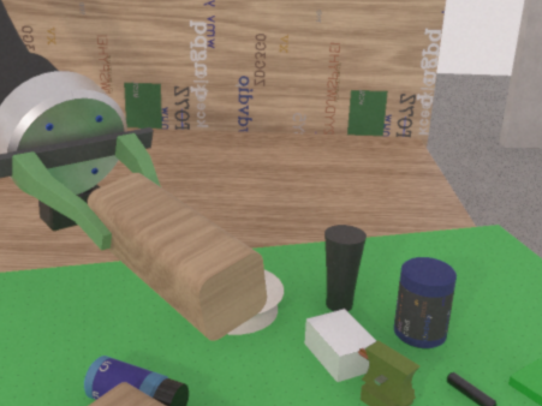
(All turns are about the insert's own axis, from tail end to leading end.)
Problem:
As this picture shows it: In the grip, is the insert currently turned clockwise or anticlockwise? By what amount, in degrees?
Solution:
12 degrees anticlockwise
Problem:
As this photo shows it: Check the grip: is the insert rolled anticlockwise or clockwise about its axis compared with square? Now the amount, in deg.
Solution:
12 degrees anticlockwise
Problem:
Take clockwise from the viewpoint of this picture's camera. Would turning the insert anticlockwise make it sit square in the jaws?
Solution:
No
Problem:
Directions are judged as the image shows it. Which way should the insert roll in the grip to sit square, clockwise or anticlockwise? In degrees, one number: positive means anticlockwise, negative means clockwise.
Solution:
-12
